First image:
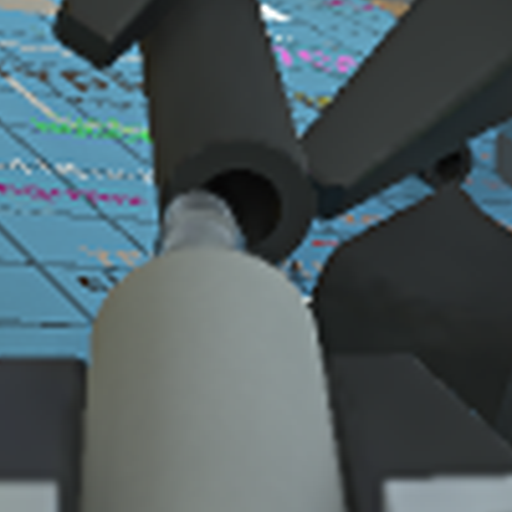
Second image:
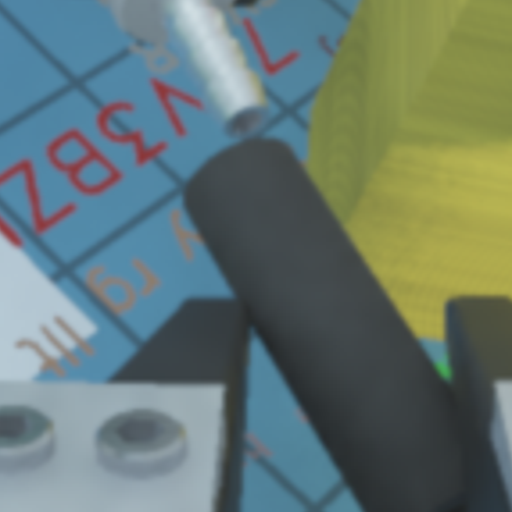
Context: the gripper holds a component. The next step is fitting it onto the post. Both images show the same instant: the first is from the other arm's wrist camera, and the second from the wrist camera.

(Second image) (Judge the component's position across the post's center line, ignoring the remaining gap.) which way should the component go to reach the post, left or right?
right
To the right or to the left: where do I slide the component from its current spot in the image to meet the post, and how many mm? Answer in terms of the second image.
To the right, 3.3 mm
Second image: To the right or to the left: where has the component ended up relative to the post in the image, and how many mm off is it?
To the left, 3.3 mm
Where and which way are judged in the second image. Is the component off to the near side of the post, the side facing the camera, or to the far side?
near
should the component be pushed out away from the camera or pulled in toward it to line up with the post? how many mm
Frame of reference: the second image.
pushed out away from the camera, 0.9 mm
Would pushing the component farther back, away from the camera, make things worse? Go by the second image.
No
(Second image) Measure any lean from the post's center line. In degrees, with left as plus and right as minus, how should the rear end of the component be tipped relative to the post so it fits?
+3°
